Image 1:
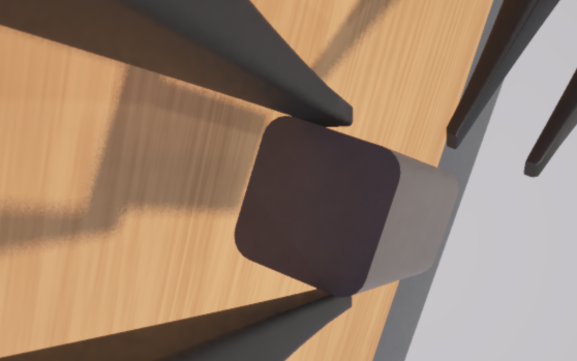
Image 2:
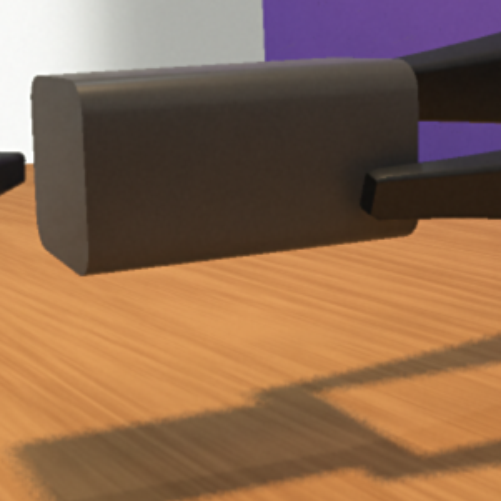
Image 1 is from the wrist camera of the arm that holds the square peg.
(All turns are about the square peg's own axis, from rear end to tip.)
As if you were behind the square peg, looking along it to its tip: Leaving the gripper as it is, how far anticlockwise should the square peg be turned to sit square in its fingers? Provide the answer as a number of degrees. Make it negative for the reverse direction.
19
